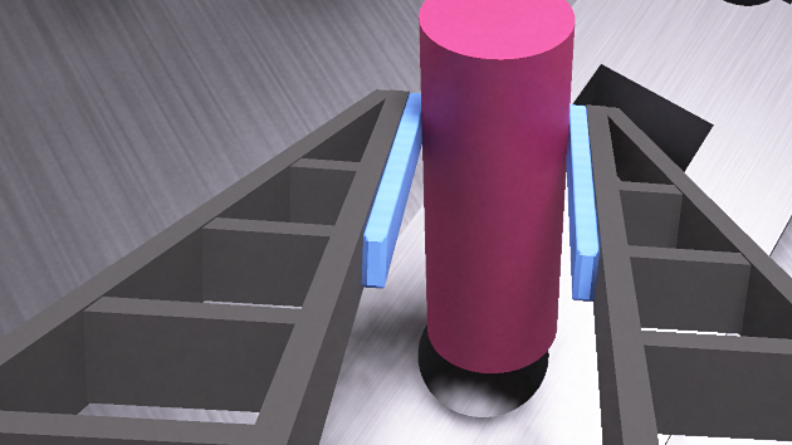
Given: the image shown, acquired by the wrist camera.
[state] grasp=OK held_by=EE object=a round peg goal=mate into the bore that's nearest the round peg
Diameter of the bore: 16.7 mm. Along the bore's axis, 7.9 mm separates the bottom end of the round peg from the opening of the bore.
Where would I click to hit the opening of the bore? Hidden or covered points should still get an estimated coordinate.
(483, 353)
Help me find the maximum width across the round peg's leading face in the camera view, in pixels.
130 px
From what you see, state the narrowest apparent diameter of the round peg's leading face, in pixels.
93 px
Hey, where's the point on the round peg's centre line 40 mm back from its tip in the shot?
(497, 52)
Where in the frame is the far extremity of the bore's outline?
(490, 293)
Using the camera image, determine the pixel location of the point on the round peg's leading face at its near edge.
(485, 373)
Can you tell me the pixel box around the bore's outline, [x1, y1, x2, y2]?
[418, 293, 548, 416]
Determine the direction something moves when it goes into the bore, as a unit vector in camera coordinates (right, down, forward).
[-0.13, 0.51, 0.85]
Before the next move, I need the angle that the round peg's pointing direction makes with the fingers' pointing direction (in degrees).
73°
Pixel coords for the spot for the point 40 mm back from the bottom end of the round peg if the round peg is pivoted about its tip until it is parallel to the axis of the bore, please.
(510, 167)
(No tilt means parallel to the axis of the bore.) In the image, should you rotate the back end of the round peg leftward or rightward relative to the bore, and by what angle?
Rightward, 4°
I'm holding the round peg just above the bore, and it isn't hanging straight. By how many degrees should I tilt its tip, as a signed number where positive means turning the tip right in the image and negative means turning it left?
-4°
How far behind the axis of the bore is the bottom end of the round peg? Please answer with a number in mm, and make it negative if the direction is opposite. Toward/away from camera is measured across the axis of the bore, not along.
+0.8
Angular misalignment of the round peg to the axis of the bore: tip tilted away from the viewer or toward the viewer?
Toward
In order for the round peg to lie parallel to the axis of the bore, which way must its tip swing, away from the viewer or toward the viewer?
Away
